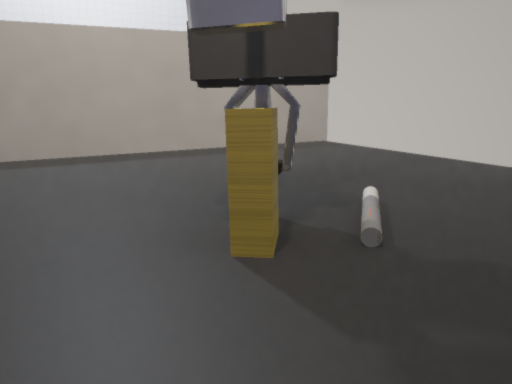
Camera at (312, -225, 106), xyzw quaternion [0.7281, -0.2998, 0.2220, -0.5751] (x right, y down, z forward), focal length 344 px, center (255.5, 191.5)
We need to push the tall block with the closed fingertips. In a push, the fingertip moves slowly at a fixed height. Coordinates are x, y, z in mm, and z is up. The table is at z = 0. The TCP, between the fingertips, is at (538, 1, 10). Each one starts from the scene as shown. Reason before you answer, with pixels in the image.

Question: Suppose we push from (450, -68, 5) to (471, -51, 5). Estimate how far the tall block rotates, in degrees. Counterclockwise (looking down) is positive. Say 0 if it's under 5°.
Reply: Center of mass: (255, 179)
Path: (246, 265) to (252, 249)
The line of the push goes through the center of mass.
That leaves almost no lever to turn it.
Answer: 0

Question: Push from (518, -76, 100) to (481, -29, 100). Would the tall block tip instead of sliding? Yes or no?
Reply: Center of mass: (255, 179)
Path: (321, 114) to (237, 116)
The push is 100 mm up, and the edge of the base is 16 mm past the center of mass.
Tipping takes table friction over about 0.2, and most tables have more.
Answer: Yes

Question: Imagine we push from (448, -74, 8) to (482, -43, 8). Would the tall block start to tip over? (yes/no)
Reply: Center of mass: (255, 179)
Path: (250, 264) to (254, 237)
The push is 8 mm up, and the edge of the base is 25 mm past the center of mass.
Tipping takes table friction over about 3.1, and most tables have less.
Answer: no

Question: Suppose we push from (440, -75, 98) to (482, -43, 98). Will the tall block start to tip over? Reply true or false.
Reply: Center of mass: (255, 179)
Path: (237, 122) to (252, 119)
The push is 98 mm up, and the edge of the base is 25 mm past the center of mass.
Tipping takes table friction over about 0.3, and most tables have more.
Answer: true

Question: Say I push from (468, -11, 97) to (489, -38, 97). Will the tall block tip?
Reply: Center of mass: (255, 179)
Path: (209, 121) to (254, 120)
The push is 97 mm up, and the edge of the base is 16 mm past the center of mass.
Tipping takes table friction over about 0.2, and most tables have more.
Answer: Yes
